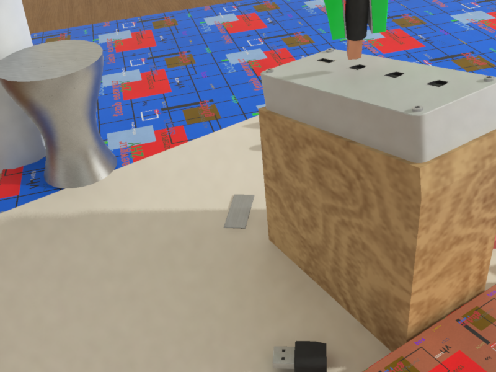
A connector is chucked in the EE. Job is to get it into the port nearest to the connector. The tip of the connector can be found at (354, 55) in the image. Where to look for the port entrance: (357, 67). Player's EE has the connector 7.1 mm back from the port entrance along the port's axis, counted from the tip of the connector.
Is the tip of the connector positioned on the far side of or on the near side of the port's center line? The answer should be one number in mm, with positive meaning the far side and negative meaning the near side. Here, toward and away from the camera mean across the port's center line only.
-1.6
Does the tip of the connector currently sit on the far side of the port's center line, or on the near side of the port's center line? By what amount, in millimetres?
near side, 1.6 mm
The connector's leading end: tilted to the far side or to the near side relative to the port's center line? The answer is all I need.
far side
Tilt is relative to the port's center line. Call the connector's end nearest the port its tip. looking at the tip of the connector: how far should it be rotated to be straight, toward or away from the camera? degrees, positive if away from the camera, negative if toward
-16°
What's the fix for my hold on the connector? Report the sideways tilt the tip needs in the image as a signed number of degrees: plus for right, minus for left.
8°
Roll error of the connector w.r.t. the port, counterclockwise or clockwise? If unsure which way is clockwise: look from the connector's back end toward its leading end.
clockwise
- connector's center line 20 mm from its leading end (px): (356, 21)
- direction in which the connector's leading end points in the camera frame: [0.07, 0.73, 0.68]
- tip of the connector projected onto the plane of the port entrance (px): (355, 68)
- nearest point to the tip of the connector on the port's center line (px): (356, 54)
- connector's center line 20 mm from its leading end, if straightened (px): (350, 18)
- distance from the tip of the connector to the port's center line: 2.2 mm
